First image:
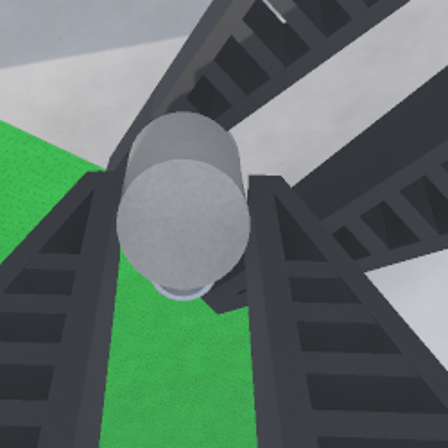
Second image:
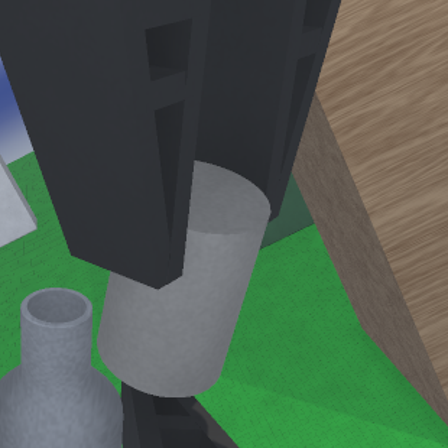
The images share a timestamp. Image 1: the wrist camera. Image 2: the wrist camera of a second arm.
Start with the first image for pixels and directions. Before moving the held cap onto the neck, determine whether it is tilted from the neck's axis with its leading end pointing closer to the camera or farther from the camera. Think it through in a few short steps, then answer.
If it were straight, the held cap would be seen about 26° from end-on
It's seen about 17° from end-on
Its tail end leans 26 - 17 = 9° closer to the camera, so its leading end points farther from the camera
=> Farther
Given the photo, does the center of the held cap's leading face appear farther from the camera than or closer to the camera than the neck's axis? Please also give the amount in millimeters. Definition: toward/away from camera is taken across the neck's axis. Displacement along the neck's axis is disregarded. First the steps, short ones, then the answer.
The first image: leading end at (183, 165), neck at (182, 271)
The second image: leading end at (158, 351), neck at (56, 306)
Let g be the gap along the axis, d the offset away from the first image's camera, and s the offset to the right in the first image
s ≈ -0.2 mm
In the first image it looks -16.8 mm out along the axis: 0.53 g + 0.85 d = -16.8
In the second image it looks -6.4 mm out along the axis: 0.84 g + 0.37 d - 0.4 s = -6.4
Solving: g = 1.4 mm, d = -20.6 mm
=> Closer, 20.6 mm
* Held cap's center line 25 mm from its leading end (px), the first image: (183, 218)
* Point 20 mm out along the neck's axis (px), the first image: (181, 343)
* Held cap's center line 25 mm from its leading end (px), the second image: (194, 209)
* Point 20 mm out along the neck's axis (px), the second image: (58, 196)
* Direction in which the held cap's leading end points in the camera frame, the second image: [-0.12, 0.87, 0.49]
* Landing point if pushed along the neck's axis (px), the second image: (158, 360)
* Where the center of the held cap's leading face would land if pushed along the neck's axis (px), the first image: (183, 161)
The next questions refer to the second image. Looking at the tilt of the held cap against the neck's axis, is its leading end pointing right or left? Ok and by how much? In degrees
Left, 7°
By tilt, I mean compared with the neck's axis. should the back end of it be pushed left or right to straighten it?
left
